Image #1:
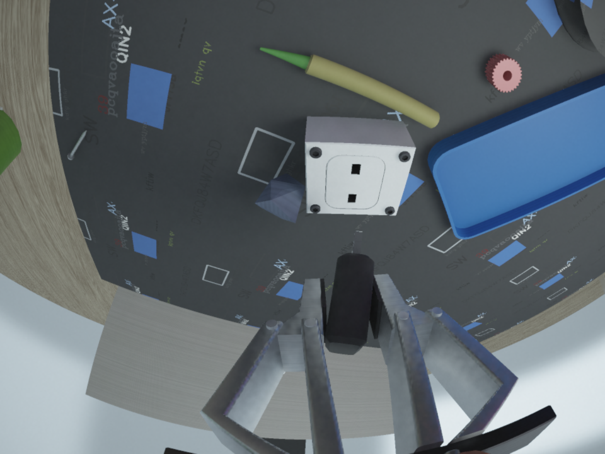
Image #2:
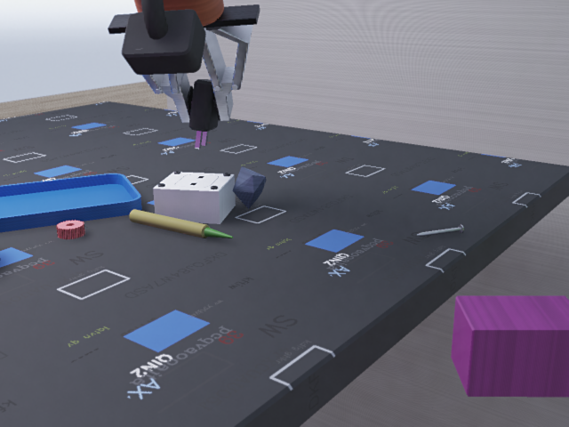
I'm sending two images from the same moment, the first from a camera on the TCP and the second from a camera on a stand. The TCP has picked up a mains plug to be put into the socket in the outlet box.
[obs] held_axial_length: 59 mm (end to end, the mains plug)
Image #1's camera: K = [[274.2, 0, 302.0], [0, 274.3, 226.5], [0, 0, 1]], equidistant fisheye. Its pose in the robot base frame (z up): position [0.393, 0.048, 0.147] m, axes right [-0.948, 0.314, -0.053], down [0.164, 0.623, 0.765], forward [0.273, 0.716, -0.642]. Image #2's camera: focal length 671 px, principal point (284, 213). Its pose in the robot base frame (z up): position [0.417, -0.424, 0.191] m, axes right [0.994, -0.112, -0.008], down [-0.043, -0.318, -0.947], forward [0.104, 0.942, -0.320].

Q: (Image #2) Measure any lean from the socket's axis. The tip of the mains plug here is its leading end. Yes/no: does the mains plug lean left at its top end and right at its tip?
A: no

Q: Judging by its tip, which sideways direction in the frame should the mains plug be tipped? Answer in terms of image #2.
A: Right

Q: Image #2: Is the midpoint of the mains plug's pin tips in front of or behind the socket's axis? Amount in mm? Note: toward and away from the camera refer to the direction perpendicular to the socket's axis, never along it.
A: 22 mm behind

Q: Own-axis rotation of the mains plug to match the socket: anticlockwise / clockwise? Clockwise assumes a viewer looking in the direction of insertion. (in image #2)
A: clockwise

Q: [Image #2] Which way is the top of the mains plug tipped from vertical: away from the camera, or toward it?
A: away

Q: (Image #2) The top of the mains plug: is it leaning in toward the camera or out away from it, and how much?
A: Out away from the camera, 5 degrees
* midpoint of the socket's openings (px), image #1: (353, 184)
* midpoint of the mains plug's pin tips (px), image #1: (356, 244)
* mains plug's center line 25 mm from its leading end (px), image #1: (352, 284)
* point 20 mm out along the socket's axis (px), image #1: (356, 210)
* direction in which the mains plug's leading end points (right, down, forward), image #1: [0.19, -0.83, 0.52]
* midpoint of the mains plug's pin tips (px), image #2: (200, 146)
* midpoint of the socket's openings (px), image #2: (197, 180)
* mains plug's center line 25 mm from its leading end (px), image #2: (204, 119)
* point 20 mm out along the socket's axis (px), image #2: (196, 158)
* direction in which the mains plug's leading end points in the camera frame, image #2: [-0.15, 0.96, 0.22]
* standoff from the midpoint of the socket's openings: 25 mm
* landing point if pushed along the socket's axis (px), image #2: (202, 173)
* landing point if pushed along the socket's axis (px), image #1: (353, 211)
